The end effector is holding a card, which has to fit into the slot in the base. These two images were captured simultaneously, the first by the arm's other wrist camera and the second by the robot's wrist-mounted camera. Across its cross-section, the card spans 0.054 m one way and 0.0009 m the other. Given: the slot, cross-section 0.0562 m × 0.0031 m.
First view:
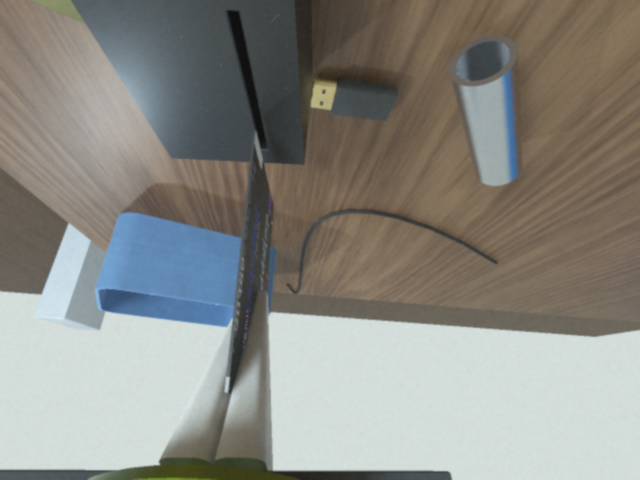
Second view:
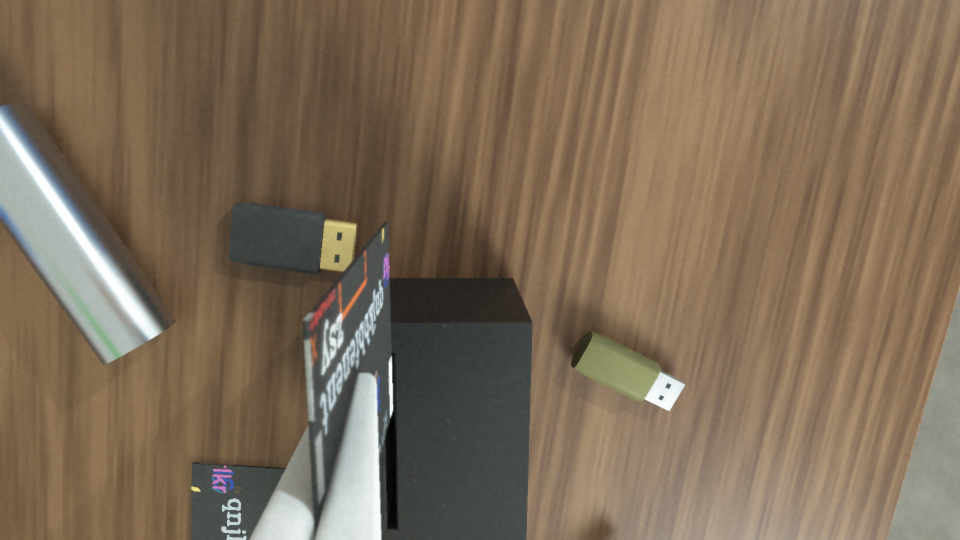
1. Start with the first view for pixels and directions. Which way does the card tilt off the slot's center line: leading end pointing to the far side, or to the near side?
Far side
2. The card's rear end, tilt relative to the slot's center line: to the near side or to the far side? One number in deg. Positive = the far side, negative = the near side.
-2
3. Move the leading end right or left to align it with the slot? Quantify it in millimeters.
Left, 9.0 mm
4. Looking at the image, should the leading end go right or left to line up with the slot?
Left
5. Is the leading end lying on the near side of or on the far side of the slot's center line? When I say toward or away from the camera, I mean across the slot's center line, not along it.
Far side
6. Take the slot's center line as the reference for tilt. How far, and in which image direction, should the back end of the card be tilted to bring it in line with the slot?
2° to the left
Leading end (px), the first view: [265, 173]
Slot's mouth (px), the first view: [251, 96]
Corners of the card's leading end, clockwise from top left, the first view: [254, 132], [256, 132], [273, 203], [271, 203]
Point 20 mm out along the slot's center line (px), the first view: [243, 145]
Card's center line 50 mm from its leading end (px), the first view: [255, 287]
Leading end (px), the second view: [389, 318]
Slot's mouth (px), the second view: [390, 444]
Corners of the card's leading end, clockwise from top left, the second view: [385, 226], [388, 226], [392, 404], [389, 404]
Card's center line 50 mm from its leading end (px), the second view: [357, 393]
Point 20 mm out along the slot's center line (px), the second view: [384, 480]
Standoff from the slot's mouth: 3.8 mm
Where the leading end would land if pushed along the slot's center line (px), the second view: [390, 314]
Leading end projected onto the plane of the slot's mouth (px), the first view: [266, 166]
